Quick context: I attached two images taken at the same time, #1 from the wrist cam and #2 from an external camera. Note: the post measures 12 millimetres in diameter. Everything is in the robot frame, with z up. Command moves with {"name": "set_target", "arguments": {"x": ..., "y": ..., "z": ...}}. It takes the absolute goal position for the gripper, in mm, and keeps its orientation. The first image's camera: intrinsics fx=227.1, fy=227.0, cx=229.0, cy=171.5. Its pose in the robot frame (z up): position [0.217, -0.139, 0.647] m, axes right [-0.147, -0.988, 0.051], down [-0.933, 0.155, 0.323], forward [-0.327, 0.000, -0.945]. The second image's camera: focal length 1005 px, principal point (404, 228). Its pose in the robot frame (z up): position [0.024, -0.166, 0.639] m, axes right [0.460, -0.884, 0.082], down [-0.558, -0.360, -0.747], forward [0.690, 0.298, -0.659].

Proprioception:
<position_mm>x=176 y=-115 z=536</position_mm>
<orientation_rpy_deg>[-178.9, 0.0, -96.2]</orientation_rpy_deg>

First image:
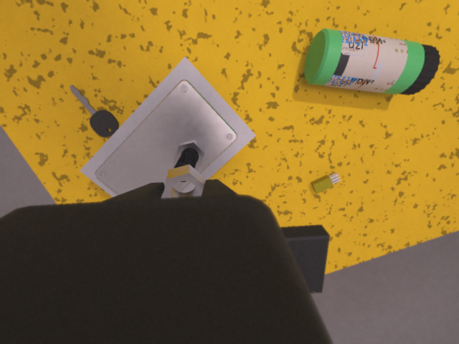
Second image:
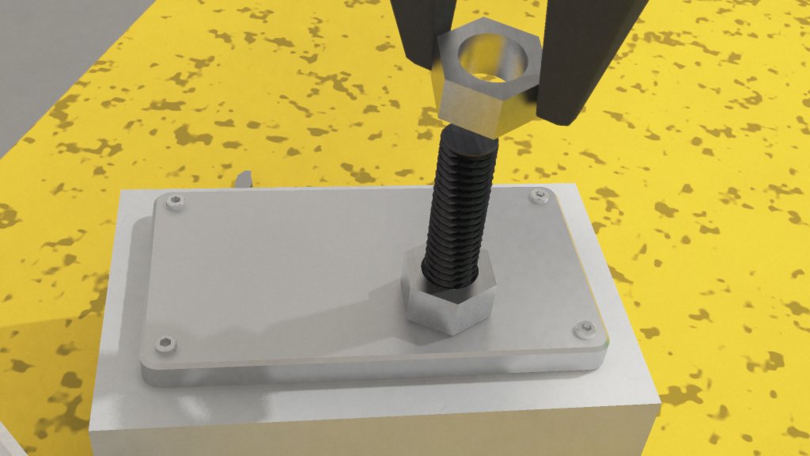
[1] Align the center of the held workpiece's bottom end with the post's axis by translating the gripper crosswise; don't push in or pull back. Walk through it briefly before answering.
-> Now at x=176 y=-115 z=536
Move by x=2 y=2 z=0
x: 176 + 2 = 178
y: -115 + 2 = -113
z: 536 + 0 = 536
Answer: {"name": "set_target", "arguments": {"x": 178, "y": -113, "z": 536}}
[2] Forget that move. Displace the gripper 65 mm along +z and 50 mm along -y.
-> {"name": "set_target", "arguments": {"x": 176, "y": -165, "z": 601}}
